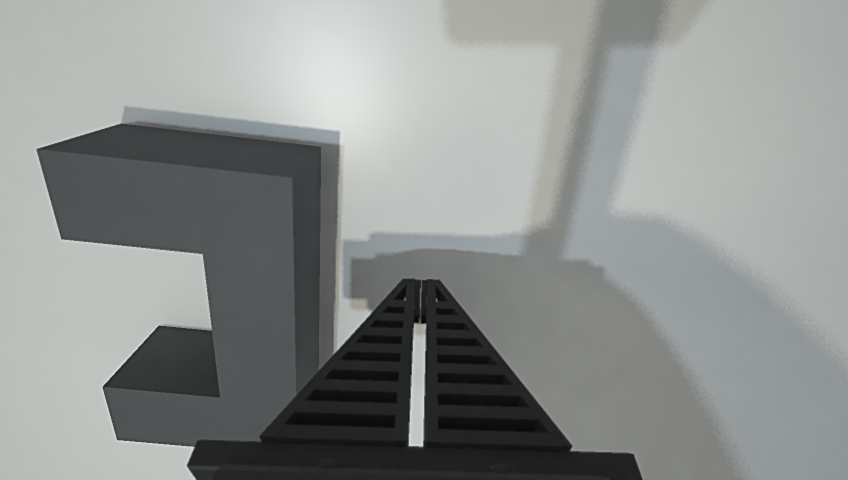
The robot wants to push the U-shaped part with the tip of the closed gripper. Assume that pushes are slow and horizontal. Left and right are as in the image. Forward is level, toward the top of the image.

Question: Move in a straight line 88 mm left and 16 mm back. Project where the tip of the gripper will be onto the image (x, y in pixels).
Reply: (167, 321)

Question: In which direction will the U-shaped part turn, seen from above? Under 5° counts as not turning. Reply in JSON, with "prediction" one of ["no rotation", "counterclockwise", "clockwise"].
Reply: {"prediction": "no rotation"}

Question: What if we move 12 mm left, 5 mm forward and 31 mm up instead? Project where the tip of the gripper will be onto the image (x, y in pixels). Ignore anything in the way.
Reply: (374, 328)

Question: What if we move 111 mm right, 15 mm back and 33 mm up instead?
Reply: (827, 396)

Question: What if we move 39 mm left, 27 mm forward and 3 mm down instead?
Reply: (294, 201)

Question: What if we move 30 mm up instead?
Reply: (419, 341)
